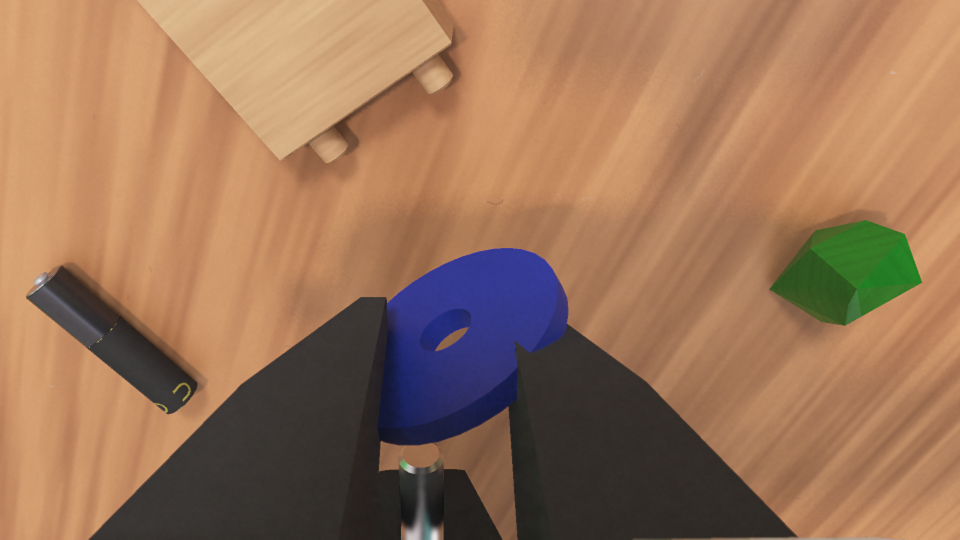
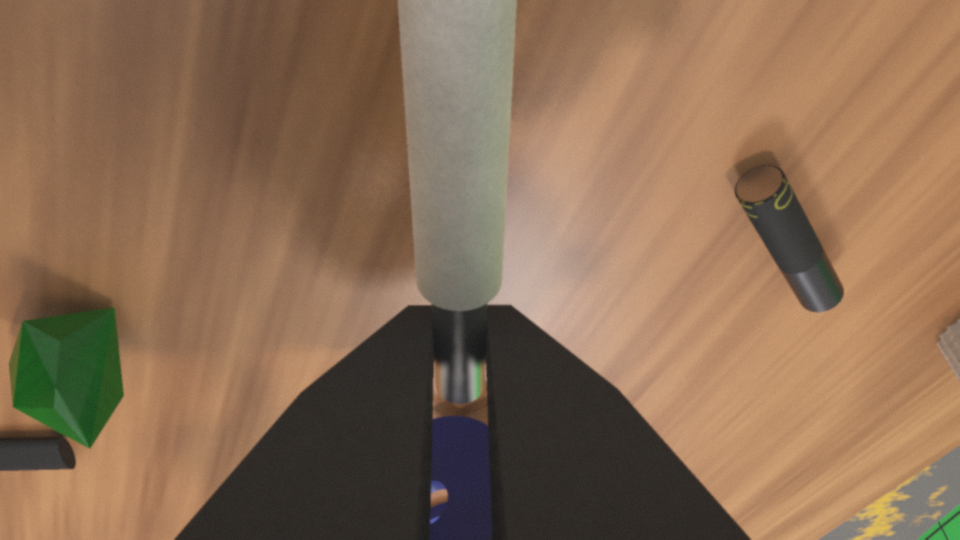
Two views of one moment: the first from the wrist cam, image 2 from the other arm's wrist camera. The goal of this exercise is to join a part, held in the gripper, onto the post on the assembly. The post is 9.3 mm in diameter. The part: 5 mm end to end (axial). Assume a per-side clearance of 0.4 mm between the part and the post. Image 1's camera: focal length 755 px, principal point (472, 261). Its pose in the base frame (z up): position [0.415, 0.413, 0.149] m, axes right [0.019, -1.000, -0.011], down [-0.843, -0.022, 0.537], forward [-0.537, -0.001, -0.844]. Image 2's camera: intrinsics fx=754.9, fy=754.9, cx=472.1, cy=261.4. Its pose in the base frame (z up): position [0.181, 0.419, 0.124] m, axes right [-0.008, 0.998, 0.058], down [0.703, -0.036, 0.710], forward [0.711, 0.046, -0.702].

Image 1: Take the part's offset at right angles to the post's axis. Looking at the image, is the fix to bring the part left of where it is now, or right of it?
The fix is to bring it left.
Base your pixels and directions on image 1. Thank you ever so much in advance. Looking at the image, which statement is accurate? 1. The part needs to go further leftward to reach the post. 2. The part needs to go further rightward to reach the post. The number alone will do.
1
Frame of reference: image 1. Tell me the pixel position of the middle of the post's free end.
(421, 453)
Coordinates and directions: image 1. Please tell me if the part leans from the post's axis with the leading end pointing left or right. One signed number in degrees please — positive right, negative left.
29
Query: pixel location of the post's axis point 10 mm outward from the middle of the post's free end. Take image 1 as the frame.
(420, 418)
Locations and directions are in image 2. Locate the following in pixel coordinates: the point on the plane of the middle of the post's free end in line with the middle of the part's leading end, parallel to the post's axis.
(420, 416)
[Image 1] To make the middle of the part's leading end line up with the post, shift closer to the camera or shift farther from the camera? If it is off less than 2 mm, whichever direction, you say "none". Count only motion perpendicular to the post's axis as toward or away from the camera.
Farther
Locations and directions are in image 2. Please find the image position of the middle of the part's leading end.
(427, 502)
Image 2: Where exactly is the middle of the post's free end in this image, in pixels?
(460, 386)
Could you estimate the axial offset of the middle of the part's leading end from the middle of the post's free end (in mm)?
33.1 mm
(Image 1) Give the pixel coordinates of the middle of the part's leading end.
(458, 347)
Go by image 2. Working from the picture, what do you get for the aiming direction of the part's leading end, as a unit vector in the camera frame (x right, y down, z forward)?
[-0.48, -0.61, -0.63]
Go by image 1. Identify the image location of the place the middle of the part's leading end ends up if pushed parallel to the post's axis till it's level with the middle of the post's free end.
(456, 478)
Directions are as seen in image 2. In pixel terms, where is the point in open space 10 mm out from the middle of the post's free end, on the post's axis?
(460, 415)
